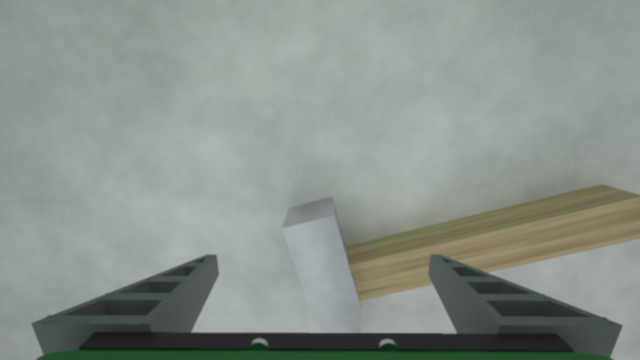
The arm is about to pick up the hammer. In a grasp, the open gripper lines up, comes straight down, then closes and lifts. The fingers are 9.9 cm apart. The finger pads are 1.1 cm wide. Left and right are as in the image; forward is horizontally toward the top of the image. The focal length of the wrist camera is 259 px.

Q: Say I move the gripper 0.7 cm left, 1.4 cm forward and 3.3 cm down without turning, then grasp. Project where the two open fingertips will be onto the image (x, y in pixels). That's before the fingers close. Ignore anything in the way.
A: (224, 209) and (397, 209)

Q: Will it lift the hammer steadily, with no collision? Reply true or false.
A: false
